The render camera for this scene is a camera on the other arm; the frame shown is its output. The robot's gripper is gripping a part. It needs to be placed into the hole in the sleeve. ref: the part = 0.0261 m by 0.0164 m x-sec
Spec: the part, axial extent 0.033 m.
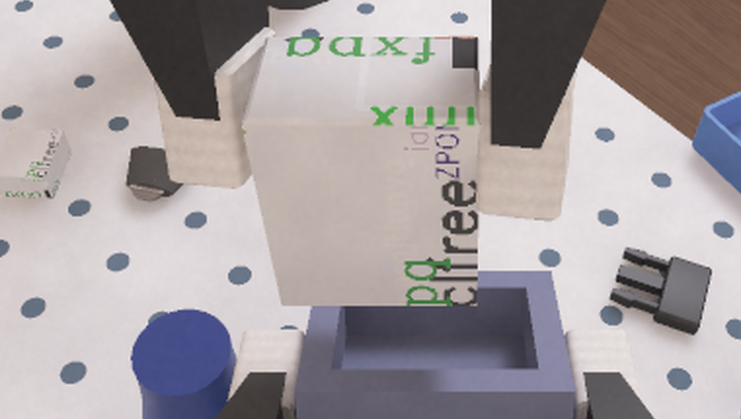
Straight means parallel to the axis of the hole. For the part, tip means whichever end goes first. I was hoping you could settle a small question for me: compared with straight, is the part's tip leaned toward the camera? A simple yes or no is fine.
No
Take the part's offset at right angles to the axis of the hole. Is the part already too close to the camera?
Yes
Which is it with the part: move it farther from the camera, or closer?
Move it farther from the camera, 1.4 mm.
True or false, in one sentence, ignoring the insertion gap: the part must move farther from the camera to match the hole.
True, it must move farther from the camera.
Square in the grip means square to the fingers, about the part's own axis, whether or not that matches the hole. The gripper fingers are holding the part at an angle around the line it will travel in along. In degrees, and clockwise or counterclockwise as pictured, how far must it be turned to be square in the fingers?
10 degrees, clockwise
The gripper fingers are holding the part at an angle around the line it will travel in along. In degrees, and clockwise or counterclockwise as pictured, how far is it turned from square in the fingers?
10 degrees, counterclockwise
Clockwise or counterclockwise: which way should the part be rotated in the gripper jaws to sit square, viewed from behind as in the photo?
Clockwise
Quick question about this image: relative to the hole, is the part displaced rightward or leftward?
It's displaced leftward.
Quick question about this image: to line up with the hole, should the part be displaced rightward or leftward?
It should be displaced rightward.
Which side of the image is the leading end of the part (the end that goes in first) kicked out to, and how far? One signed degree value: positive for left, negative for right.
-2°
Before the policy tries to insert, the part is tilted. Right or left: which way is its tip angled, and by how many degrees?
Right, 2 degrees
